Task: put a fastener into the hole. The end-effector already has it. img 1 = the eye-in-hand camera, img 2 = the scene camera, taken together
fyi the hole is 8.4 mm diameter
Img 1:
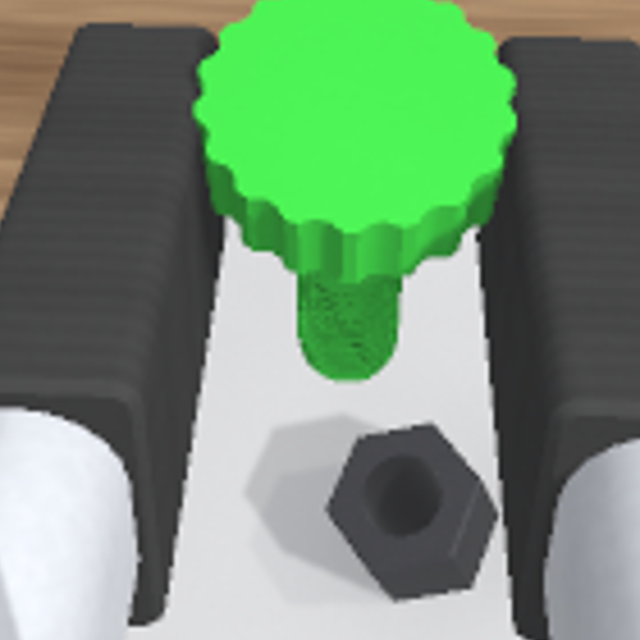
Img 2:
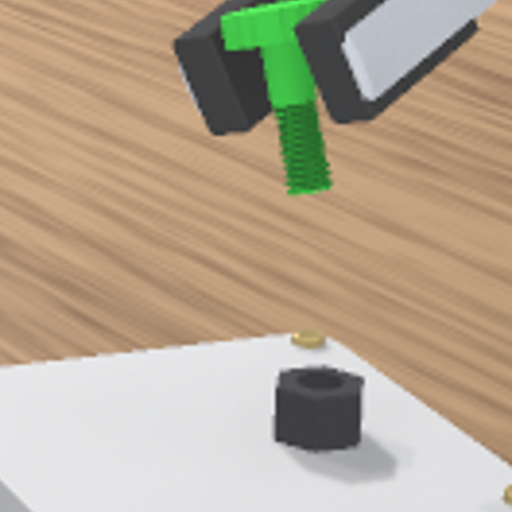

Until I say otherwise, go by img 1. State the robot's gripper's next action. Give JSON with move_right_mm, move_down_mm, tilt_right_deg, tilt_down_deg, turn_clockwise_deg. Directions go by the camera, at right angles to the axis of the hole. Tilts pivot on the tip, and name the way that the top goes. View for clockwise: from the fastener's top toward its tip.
{"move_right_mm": -3.7, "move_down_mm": 0.5, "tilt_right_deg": -17, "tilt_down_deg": 0, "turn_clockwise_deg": 0}

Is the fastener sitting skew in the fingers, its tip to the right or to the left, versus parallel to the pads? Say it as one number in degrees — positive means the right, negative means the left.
0
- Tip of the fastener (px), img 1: (347,339)
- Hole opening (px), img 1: (401,494)
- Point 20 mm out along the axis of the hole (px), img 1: (348,416)
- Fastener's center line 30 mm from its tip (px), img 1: (354,110)
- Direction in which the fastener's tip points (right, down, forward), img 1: [0.00, 0.61, 0.79]
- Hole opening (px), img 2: (320,381)
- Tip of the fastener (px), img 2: (310,190)
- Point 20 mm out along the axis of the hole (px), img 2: (325,270)
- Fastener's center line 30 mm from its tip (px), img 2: (278,15)
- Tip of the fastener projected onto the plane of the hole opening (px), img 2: (301,376)
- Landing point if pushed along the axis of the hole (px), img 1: (437,486)
